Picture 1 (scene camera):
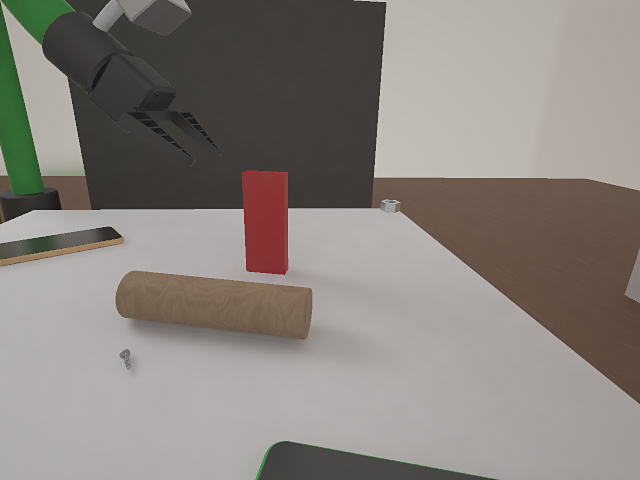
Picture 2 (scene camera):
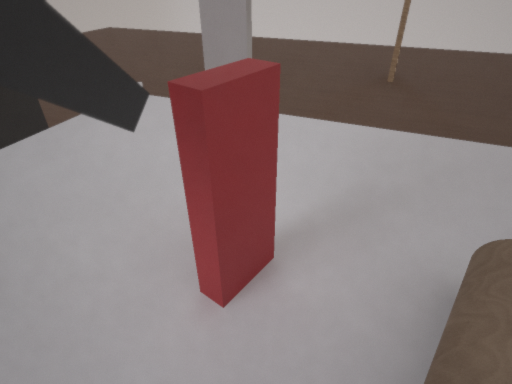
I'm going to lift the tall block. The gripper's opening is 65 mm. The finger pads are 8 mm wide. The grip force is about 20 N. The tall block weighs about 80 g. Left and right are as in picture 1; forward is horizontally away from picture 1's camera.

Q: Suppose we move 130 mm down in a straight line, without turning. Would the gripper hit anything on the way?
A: Yes
